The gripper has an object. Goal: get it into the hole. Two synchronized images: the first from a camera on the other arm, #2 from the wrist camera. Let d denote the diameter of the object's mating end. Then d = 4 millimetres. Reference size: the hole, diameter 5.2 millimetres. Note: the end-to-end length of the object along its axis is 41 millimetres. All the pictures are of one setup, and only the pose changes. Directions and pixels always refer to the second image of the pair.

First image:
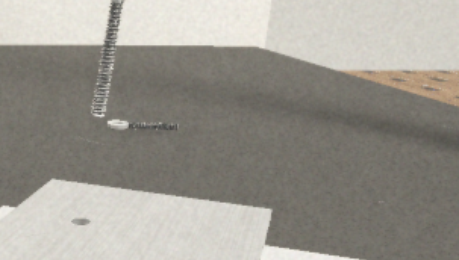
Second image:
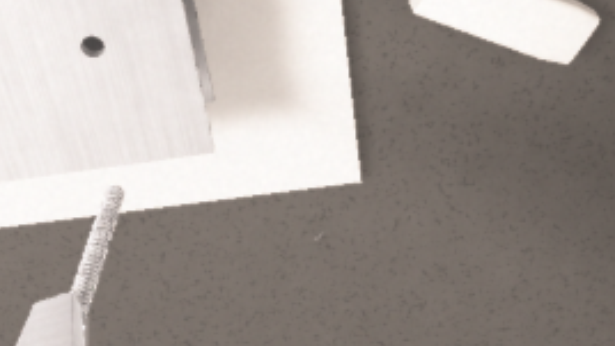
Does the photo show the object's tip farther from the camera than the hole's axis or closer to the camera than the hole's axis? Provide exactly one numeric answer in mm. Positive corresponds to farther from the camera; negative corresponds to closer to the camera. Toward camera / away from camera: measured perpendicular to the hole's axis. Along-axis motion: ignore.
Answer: 17.2

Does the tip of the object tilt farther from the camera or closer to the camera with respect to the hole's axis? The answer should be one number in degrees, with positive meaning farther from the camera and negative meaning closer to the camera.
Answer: -4.4

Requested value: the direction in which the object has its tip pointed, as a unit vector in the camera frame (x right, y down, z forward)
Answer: [0.21, -0.56, 0.80]

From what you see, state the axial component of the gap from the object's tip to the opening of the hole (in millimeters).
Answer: 24.0

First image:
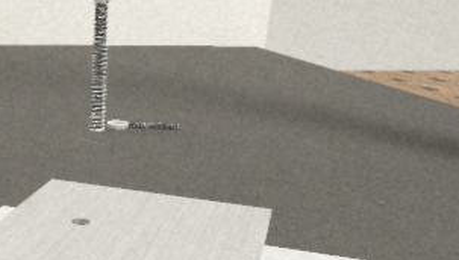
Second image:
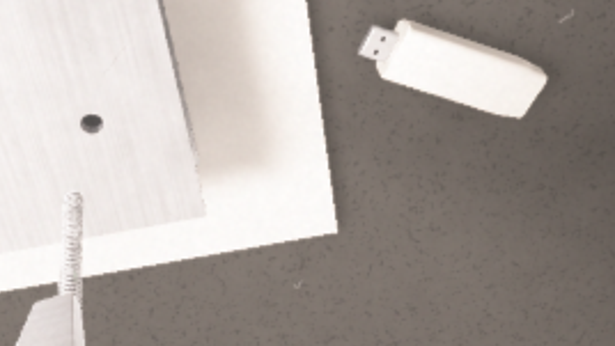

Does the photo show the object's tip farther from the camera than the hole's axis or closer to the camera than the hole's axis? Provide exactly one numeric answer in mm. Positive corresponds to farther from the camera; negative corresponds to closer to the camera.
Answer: 2.2

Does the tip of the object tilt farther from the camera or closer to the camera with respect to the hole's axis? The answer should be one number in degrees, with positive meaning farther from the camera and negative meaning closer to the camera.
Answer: -1.9

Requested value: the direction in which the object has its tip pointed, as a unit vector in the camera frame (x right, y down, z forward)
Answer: [-0.03, -0.53, 0.85]

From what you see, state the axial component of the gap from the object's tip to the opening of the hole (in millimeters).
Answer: 24.6

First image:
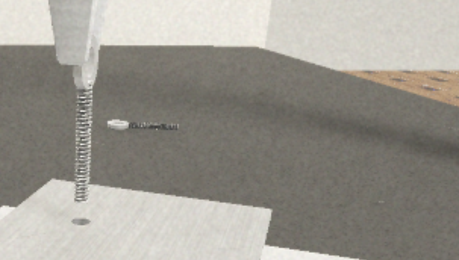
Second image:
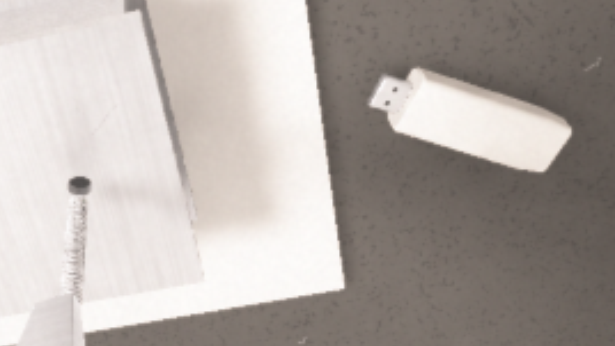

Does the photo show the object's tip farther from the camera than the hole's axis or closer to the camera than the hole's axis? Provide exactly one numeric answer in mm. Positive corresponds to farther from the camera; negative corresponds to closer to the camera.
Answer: 0.0

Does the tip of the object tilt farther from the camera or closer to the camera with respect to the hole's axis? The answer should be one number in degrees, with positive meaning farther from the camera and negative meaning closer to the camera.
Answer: 0.0

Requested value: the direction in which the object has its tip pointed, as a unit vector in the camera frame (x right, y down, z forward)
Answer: [0.00, -0.49, 0.87]

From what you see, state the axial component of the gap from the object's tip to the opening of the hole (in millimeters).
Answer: 5.6

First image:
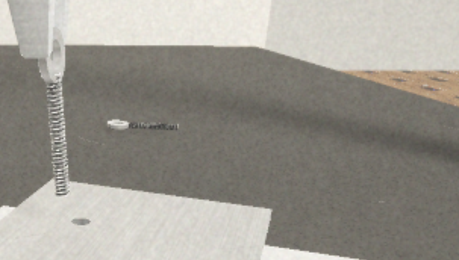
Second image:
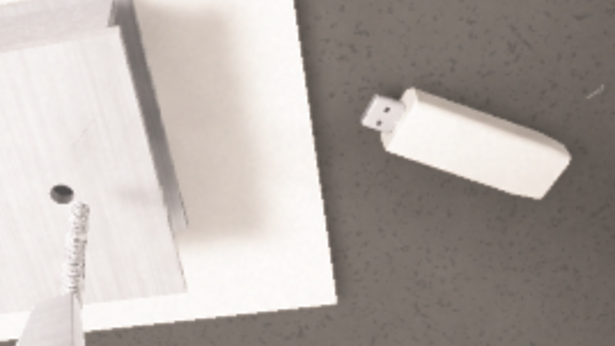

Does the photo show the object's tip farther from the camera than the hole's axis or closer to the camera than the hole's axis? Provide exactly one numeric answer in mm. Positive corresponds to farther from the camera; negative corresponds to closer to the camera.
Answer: -2.9

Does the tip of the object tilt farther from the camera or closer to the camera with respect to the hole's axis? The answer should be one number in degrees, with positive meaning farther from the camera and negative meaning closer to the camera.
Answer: 4.1

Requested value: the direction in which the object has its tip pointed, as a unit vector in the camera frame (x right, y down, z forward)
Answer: [0.00, -0.46, 0.89]

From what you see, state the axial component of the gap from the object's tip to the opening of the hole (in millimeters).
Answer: 7.0

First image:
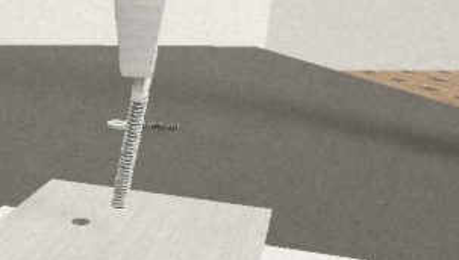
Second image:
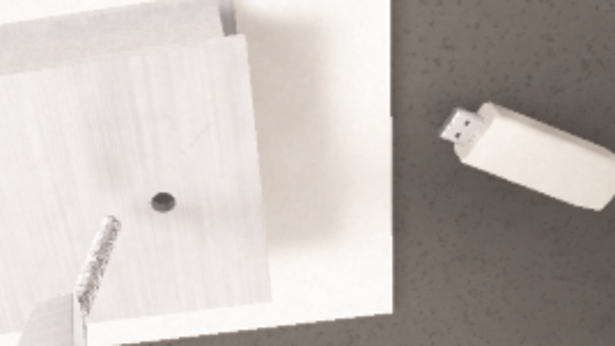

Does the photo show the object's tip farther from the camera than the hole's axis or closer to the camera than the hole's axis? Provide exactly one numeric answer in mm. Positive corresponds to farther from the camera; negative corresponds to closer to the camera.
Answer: 0.2

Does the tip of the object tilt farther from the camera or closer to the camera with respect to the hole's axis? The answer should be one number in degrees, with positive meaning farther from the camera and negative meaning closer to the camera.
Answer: 7.5

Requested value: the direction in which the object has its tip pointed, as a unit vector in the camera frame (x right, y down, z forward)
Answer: [0.19, -0.37, 0.91]

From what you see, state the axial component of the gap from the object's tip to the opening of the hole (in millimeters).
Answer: 6.1

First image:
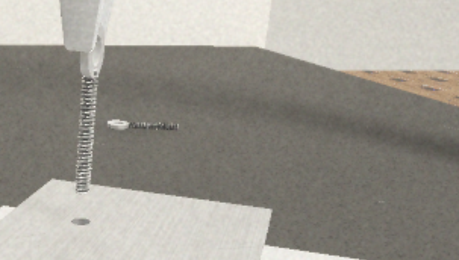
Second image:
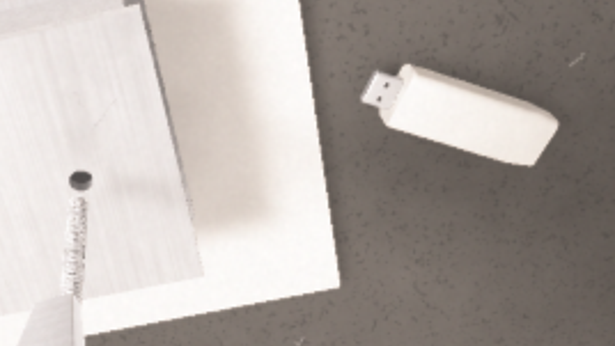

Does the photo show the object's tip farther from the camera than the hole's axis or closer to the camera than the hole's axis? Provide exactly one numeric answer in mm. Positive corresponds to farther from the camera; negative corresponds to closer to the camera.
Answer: -0.2

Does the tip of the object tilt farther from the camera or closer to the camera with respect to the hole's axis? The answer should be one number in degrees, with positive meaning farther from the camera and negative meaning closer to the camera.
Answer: -2.2

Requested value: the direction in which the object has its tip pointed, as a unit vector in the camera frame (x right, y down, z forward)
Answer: [0.00, -0.49, 0.87]

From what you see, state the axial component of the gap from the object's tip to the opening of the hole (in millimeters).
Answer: 8.3
